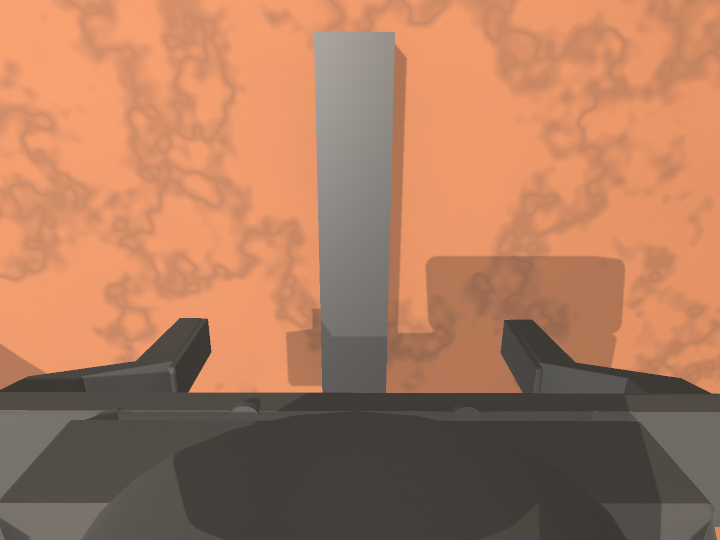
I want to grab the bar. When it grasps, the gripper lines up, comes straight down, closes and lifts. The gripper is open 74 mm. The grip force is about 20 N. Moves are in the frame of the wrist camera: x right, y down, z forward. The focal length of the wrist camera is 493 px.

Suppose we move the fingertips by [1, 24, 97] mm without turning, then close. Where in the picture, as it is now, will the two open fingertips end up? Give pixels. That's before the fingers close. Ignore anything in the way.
[277, 359] and [441, 360]

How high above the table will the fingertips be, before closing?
8 mm

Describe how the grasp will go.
It's held firmly, and lifts cleanly.

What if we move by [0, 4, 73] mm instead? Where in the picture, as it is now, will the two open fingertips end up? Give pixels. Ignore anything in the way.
[265, 320] and [449, 321]

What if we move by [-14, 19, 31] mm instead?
[196, 382] and [430, 383]

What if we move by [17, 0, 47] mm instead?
[301, 317] and [512, 318]

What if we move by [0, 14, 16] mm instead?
[226, 375] and [485, 376]

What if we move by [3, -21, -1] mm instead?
[219, 253] and [513, 255]

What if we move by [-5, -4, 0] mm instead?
[191, 318] and [483, 319]
